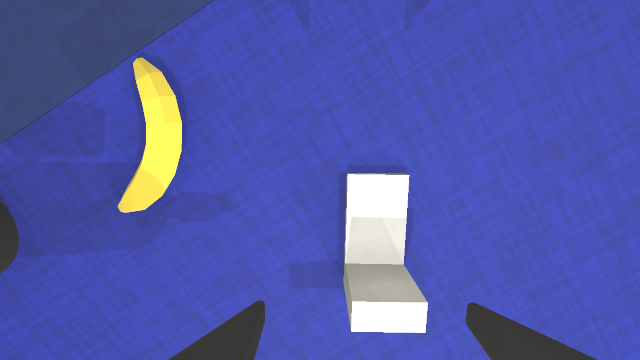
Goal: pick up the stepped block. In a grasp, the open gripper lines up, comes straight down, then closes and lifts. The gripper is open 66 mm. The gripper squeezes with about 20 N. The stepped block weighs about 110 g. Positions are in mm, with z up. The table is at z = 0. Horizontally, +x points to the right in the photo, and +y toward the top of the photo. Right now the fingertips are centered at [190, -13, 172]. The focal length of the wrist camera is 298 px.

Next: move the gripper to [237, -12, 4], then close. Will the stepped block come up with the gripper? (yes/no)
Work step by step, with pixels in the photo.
Open fingertips: [354, 197] and [428, 198]
Their height above the table: 4 mm
Way in: a finger hits the stepped block at [354, 195].
Answer: no

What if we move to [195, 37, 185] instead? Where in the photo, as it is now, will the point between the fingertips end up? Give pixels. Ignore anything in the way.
[398, 161]

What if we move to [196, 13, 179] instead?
[394, 243]

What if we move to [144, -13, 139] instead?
[250, 268]

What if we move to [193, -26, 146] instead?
[365, 303]

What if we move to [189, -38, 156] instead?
[357, 346]

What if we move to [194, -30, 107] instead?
[355, 270]

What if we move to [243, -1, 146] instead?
[489, 246]

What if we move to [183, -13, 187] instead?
[351, 344]
